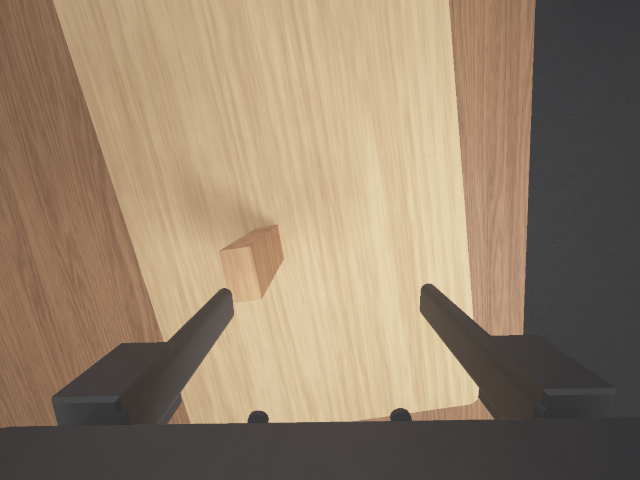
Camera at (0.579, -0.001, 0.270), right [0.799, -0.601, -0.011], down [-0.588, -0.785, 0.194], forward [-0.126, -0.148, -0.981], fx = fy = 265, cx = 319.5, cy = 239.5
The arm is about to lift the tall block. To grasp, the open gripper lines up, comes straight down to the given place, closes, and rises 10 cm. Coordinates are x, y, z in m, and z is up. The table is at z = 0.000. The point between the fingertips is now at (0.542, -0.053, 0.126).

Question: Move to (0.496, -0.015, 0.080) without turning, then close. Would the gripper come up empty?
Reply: No.

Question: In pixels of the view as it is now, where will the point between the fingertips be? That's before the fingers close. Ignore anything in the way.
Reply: (245, 271)
